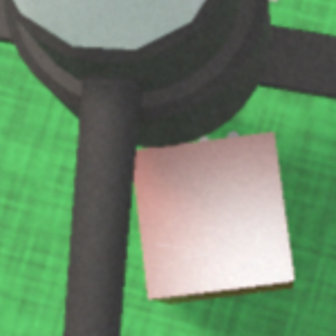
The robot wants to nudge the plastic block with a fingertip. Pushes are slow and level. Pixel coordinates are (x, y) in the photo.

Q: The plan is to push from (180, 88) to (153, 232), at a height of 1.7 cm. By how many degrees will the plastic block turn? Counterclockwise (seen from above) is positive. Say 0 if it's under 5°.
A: 45
